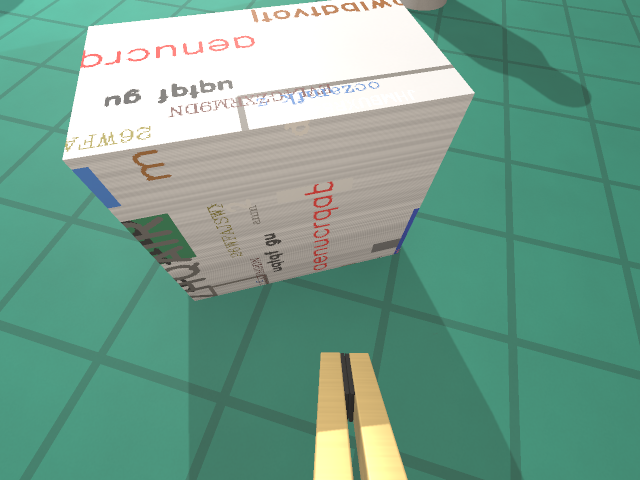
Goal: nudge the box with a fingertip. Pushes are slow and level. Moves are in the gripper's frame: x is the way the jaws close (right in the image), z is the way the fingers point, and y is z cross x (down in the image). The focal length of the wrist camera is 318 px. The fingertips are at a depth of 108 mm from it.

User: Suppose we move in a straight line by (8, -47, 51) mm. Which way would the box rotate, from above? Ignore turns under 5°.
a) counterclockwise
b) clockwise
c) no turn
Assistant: a
